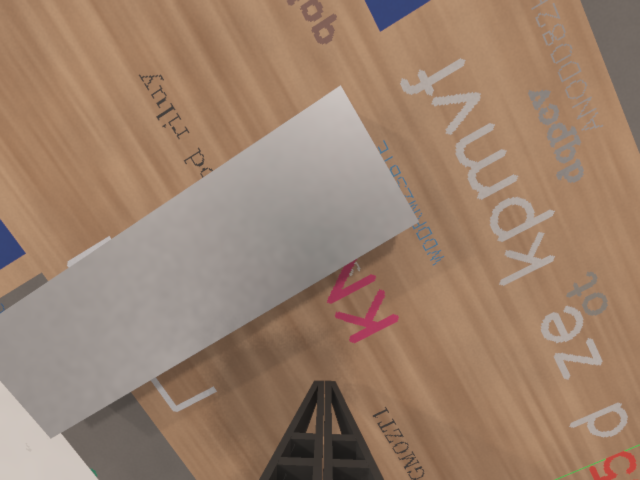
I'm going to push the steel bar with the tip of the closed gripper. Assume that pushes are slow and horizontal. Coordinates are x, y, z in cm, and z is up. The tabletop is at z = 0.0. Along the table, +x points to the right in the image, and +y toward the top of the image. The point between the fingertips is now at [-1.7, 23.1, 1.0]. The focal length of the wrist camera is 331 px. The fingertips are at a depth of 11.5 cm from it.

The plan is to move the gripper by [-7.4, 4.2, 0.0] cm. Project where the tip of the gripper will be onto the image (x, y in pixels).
[99, 268]

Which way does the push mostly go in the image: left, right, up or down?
left

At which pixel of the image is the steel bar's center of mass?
[192, 272]

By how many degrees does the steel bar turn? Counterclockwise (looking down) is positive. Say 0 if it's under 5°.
-33

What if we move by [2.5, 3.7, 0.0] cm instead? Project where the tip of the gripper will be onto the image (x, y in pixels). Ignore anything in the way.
[401, 287]

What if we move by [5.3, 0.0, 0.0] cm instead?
[480, 390]

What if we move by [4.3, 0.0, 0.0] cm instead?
[450, 388]

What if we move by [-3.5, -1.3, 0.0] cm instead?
[226, 417]
